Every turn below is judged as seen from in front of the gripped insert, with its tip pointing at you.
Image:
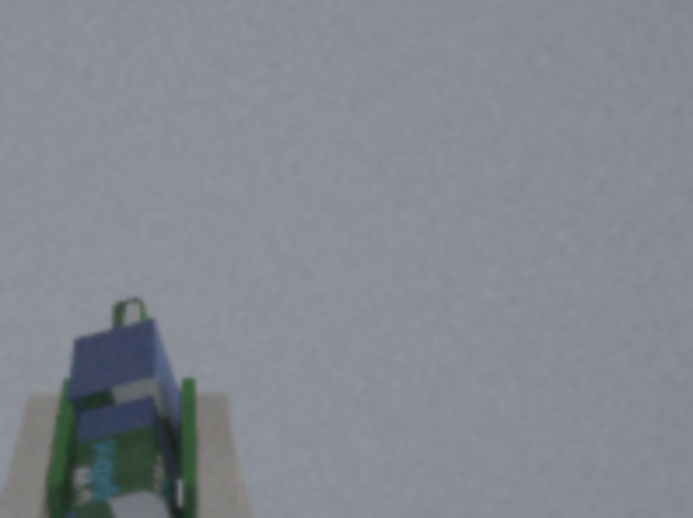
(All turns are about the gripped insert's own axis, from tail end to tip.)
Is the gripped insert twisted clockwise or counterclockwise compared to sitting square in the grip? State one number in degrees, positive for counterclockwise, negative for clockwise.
-15.9
